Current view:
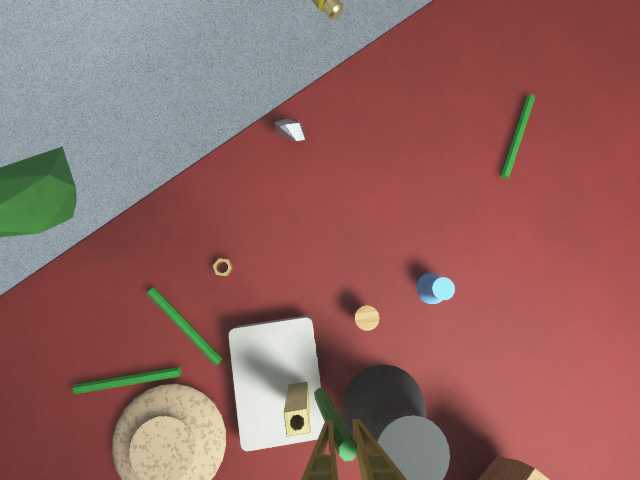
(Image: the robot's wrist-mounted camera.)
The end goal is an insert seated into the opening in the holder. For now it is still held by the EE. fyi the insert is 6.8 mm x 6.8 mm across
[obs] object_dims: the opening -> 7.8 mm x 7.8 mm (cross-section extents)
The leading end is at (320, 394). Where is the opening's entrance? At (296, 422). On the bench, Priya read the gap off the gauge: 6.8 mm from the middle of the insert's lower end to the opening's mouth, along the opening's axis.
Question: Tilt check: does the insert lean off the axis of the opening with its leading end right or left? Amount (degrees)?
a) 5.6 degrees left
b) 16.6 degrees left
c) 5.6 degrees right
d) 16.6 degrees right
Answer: a
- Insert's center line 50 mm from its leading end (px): (335, 425)
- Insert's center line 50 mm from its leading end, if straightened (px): (324, 430)
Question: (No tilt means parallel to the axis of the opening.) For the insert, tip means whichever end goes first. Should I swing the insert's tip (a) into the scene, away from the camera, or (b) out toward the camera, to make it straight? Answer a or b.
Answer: b
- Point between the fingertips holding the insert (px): (342, 426)
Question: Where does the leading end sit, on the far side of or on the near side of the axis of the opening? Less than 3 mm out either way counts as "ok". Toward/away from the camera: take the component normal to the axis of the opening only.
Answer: Near side
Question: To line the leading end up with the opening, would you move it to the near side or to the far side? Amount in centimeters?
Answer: Far side, 1.70 cm
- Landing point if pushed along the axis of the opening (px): (319, 390)
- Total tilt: 6.0 degrees
